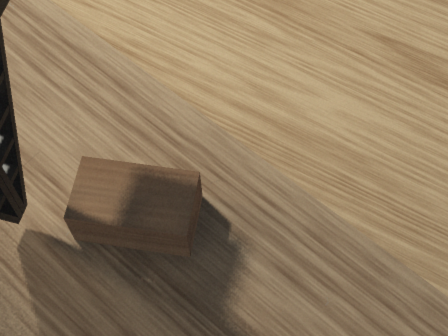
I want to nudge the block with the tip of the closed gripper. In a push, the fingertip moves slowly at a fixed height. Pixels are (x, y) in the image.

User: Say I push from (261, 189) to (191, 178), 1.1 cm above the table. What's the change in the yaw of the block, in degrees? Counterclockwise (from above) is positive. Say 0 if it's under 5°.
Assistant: 6
